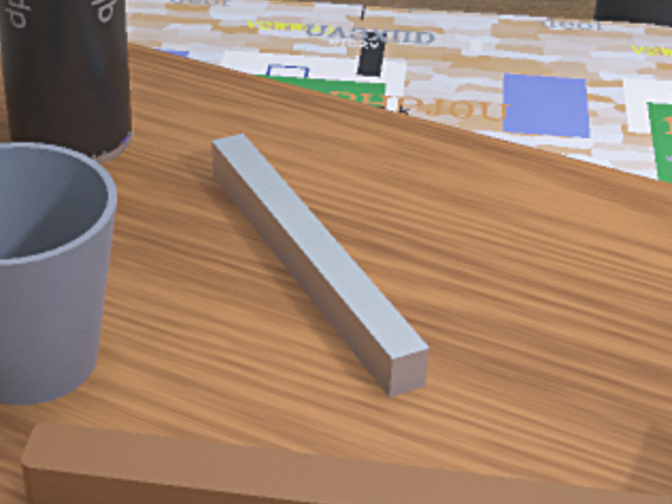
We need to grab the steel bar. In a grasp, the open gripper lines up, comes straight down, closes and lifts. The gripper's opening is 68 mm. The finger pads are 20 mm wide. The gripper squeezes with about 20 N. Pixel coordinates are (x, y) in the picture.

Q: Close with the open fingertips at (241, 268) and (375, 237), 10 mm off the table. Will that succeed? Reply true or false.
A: true
